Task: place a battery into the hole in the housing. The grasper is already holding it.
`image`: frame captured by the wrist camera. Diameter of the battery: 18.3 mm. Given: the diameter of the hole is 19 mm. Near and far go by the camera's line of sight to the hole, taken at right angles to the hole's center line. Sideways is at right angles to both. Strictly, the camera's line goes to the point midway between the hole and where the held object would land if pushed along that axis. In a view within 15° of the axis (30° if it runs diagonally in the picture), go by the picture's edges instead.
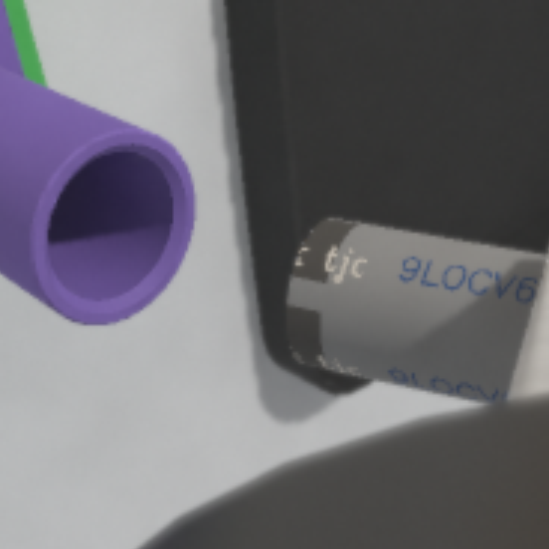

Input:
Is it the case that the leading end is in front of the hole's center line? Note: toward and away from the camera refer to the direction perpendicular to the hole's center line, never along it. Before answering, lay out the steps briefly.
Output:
Leading end at (317, 290), hole at (118, 230)
Gap along the axis ≈ 17.2 mm
Pushed straight in, it lands at (225, 247)
Its miss has a component of 103.4 px away from the viewer
Scale that way ≈ 5.72 px/mm
Offset = 103.4 / 5.72 = 18.1 mm
Final answer: no
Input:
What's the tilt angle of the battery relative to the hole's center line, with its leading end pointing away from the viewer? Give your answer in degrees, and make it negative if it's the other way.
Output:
-15
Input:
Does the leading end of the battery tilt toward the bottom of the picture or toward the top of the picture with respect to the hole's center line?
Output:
down
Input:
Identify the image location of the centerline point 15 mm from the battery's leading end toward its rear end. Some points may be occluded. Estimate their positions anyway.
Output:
(432, 314)
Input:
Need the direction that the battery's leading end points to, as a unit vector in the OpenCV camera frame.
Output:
[-0.96, -0.13, 0.25]
